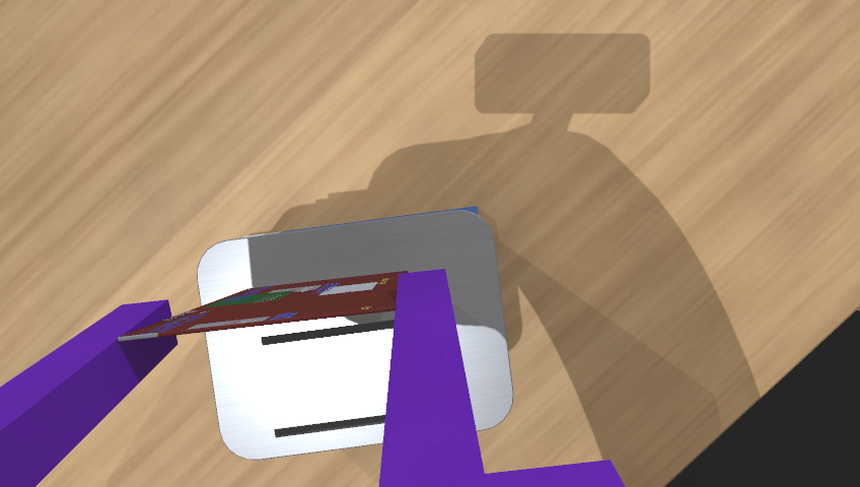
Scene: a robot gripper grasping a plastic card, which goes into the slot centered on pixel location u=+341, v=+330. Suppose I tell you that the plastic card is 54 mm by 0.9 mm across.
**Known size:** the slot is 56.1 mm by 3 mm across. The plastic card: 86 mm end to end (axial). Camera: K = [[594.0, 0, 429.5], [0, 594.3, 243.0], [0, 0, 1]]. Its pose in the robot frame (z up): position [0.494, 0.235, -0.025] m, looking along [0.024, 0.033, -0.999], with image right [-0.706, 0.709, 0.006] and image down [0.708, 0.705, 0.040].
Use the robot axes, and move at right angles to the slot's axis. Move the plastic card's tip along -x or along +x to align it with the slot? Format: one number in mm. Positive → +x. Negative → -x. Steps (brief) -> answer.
Move right ≈ 3.6 mm, along [-0.71, 0.71, 0.00]
Move down in the image ≈ 18.0 mm, along [0.71, 0.71, 0.00]
x: 3.6 × -0.71 + 18.0 × 0.71 = 10.2 mm
So: 10.2
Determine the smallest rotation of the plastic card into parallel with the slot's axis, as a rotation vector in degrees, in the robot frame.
[0, 0, 0]
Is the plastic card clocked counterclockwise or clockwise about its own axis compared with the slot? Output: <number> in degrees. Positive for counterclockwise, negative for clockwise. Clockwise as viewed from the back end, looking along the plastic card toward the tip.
-1
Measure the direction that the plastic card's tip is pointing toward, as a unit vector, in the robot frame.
[0.01, 0.00, -1.00]
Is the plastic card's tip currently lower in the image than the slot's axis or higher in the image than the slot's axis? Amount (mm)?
Higher, 18.0 mm
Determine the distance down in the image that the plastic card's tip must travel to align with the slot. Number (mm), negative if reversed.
18.0
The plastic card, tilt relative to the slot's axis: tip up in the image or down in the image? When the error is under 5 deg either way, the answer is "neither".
neither
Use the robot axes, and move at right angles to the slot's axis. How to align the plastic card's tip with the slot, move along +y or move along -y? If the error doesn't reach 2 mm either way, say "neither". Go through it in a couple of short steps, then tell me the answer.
Move right ≈ 3.6 mm, along [-0.71, 0.71, 0.00]
Move down in the image ≈ 18.0 mm, along [0.71, 0.71, 0.00]
y: 3.6 × 0.71 + 18.0 × 0.71 = 15.3 mm
So: +y
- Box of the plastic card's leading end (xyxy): [253, 270, 404, 290]
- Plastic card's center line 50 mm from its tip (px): (296,299)
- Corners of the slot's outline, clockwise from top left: (260,337), (421,316), (422,324), (262,345)
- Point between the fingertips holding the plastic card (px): (288,307)
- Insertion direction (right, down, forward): [-0.01, -0.04, 1.00]
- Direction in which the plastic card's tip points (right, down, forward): [-0.01, -0.03, 1.00]
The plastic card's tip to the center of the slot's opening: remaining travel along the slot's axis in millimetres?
Hard to tell when looking along the axis: probably 0 to 20 mm. A look from the side would help.
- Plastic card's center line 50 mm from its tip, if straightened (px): (296,301)
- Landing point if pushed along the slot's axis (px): (330,279)
